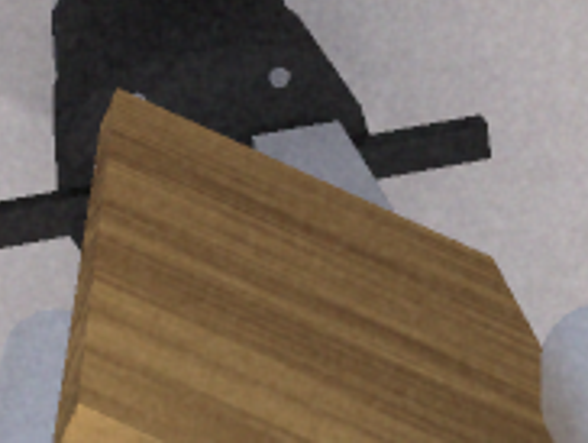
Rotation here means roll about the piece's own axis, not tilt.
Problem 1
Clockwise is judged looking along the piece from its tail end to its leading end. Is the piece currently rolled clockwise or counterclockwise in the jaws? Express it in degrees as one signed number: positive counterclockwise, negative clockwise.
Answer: -25
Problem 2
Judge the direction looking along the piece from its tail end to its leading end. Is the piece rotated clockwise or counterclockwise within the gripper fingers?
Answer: clockwise
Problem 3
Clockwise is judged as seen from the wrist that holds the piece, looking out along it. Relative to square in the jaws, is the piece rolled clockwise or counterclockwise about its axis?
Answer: clockwise
